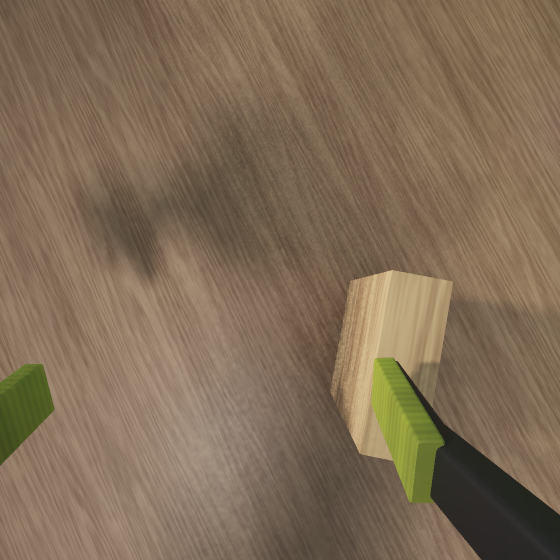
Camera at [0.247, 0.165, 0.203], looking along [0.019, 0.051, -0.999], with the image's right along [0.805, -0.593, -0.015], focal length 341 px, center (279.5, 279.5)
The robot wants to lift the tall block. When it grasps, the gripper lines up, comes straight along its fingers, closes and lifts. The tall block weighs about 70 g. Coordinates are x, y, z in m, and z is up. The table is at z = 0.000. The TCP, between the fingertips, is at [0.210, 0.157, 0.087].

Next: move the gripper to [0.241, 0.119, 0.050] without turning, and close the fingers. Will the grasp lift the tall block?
Yes
